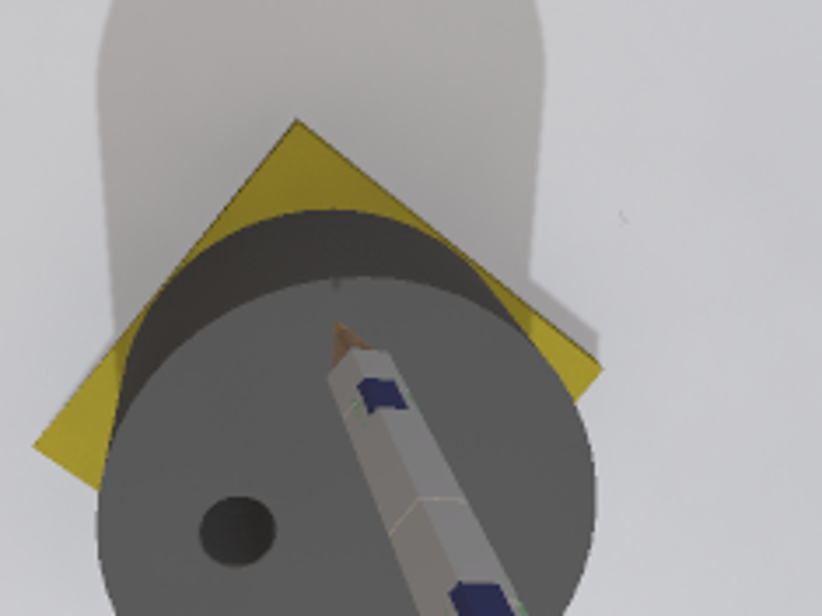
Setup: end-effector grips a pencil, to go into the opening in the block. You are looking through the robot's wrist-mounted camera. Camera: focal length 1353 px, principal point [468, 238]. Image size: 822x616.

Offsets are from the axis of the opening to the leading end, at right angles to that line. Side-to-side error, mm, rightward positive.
20 mm
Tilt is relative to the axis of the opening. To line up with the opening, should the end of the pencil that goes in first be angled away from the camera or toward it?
away
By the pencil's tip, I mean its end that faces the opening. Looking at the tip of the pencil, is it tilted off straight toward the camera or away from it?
Toward
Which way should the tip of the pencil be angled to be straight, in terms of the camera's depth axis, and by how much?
Away from the camera, 4°
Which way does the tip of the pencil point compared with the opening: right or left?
Left
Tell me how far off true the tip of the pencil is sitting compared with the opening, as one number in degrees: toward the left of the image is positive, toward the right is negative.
3°
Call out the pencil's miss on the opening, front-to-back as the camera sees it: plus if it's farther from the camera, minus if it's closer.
-32 mm
